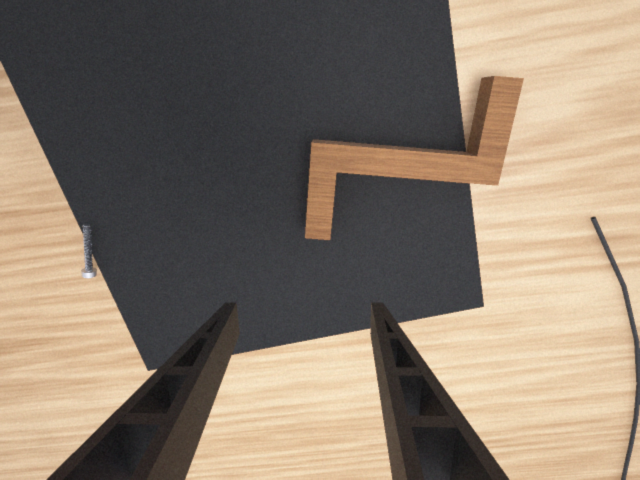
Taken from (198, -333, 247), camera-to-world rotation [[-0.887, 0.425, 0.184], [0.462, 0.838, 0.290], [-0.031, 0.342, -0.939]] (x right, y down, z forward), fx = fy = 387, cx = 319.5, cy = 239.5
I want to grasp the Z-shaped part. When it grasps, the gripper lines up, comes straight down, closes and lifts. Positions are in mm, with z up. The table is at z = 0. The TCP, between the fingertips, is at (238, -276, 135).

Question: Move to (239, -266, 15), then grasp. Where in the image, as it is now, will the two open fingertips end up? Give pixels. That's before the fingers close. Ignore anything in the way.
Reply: (287, 230) and (357, 229)

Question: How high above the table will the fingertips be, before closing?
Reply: 15 mm

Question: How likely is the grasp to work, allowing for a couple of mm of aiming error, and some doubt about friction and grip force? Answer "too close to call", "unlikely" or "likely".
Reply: likely

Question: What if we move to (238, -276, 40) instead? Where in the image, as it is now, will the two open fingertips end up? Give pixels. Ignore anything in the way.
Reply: (276, 228) and (355, 227)

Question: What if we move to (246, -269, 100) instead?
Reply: (248, 295) and (351, 294)

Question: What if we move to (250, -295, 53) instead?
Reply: (235, 215) and (319, 214)

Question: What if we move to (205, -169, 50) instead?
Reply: (408, 360) and (482, 360)

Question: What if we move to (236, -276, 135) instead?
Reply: (242, 316) and (375, 316)

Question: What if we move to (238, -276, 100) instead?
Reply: (257, 273) and (362, 273)

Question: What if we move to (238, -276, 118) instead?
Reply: (247, 293) and (364, 293)

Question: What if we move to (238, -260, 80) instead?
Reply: (282, 282) and (374, 282)
